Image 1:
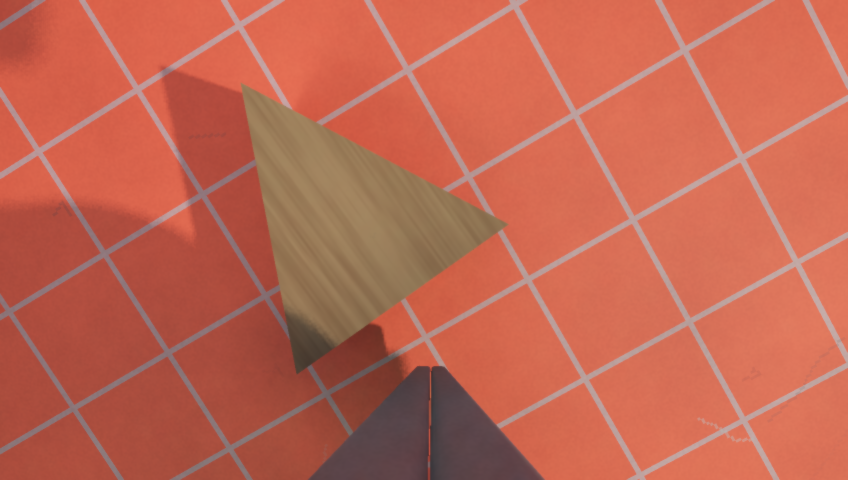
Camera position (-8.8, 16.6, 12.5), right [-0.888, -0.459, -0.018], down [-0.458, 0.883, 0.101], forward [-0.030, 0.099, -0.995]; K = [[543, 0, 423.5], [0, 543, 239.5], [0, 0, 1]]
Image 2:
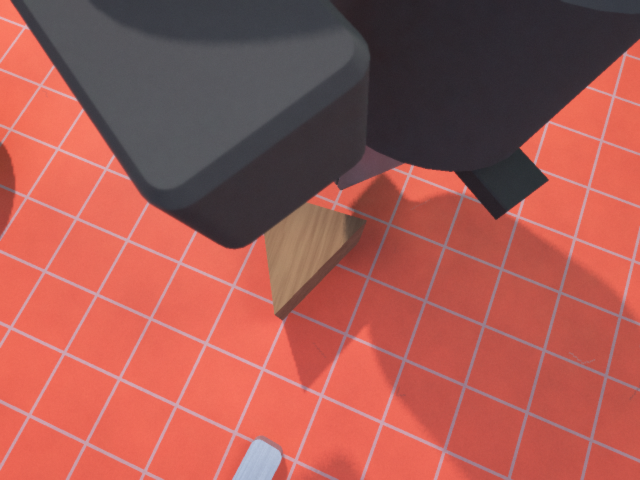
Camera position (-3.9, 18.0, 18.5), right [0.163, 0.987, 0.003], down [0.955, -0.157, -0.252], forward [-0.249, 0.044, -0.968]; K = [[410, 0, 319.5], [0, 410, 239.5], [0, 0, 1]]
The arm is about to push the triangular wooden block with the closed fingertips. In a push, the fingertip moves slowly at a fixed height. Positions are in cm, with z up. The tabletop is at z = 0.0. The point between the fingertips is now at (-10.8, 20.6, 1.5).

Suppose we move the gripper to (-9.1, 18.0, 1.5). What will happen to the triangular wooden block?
It slides, and turns counterclockwise by about 10° (seen from above).

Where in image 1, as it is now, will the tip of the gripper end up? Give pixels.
(415, 252)

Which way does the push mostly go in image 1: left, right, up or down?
up

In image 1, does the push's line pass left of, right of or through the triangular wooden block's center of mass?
Right of it
